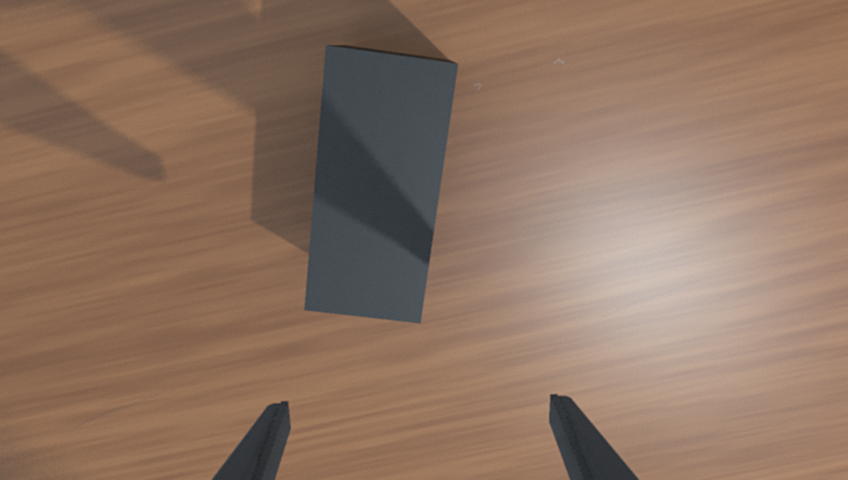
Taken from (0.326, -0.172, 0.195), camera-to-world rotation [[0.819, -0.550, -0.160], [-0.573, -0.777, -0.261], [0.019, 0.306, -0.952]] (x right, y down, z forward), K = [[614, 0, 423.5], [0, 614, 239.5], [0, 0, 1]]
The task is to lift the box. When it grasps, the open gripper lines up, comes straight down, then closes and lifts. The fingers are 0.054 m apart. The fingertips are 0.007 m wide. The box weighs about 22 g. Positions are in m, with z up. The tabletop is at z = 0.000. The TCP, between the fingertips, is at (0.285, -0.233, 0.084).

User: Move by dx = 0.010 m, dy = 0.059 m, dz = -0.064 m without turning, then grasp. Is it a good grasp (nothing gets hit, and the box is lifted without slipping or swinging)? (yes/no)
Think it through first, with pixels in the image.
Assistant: Open fingertips: (226, 115) and (419, 111)
Their height above the table: 0.020 m
Way in: a finger hits the box at (425, 106).
Answer: no

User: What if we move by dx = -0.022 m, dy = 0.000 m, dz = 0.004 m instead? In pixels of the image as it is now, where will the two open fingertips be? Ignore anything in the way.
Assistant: (202, 478) and (461, 471)

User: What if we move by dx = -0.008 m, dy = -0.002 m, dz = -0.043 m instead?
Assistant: (299, 343) and (494, 338)

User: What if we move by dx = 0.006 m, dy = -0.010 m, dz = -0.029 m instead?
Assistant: (354, 364) and (564, 358)
